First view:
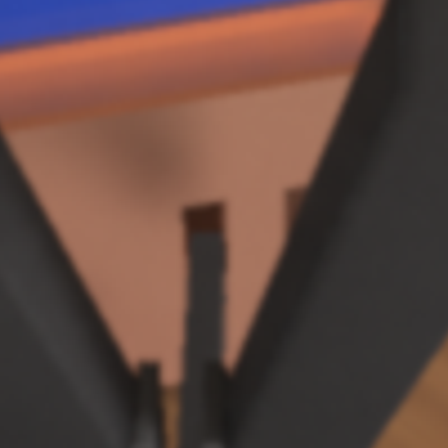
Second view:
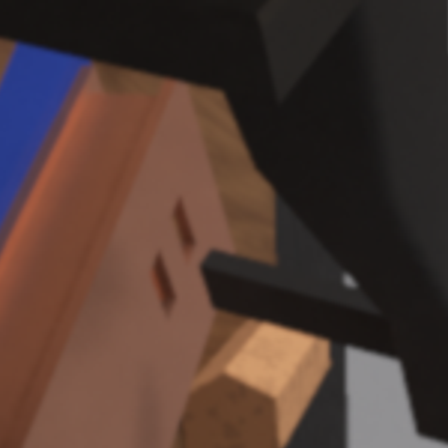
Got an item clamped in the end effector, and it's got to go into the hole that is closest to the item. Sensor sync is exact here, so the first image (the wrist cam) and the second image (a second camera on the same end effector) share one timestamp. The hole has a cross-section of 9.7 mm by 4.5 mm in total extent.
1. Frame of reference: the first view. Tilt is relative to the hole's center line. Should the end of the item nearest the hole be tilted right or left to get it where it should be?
left

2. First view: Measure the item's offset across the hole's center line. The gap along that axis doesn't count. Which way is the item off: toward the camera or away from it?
Toward the camera, 4 mm.

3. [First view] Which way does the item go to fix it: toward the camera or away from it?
Away from the camera, 4 mm.
